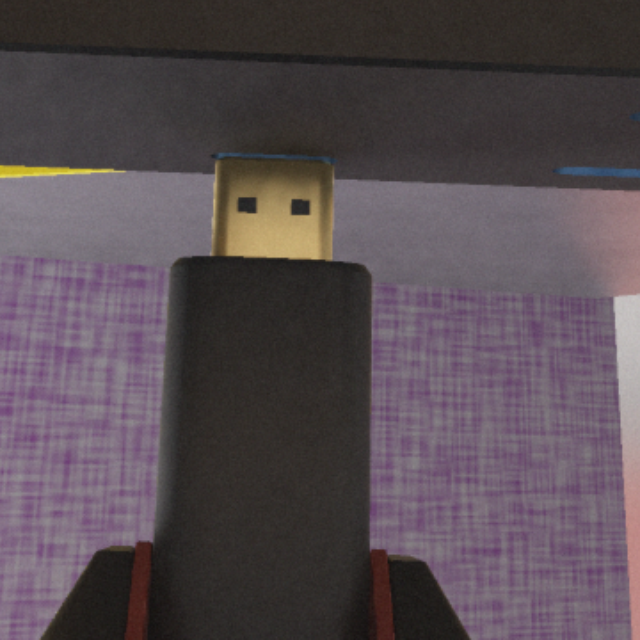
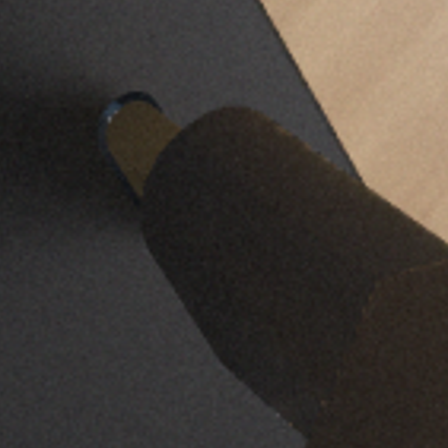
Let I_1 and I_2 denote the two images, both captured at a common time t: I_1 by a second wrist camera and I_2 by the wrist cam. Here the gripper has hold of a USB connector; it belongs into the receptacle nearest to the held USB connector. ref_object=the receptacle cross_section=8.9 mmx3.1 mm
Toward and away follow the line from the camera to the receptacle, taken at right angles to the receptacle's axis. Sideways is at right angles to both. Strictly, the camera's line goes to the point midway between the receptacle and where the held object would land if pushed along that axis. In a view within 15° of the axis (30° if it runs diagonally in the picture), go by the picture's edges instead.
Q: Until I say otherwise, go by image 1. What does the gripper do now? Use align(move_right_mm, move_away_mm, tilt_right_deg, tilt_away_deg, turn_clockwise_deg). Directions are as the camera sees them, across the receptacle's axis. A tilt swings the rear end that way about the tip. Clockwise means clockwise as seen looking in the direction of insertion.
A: align(-0.1, 0.1, 0, 0, 0)
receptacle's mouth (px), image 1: [274, 158]
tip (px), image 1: [275, 160]
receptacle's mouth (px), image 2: [156, 170]
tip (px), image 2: [156, 171]
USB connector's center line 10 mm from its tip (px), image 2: [279, 268]
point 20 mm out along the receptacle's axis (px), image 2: [422, 380]
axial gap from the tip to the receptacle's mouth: 0.2 mm
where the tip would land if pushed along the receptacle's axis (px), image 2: [154, 170]
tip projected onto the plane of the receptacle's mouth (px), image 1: [275, 158]
